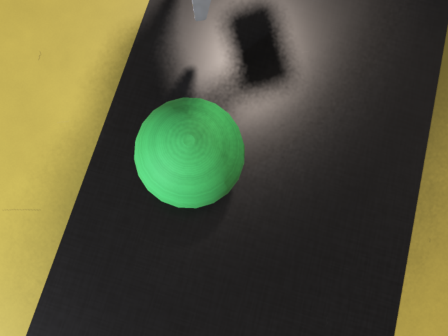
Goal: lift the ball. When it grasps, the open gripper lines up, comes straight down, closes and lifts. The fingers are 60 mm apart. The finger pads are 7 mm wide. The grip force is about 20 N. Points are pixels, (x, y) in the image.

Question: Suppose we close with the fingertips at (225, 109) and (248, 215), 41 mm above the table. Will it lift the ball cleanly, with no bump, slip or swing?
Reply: No
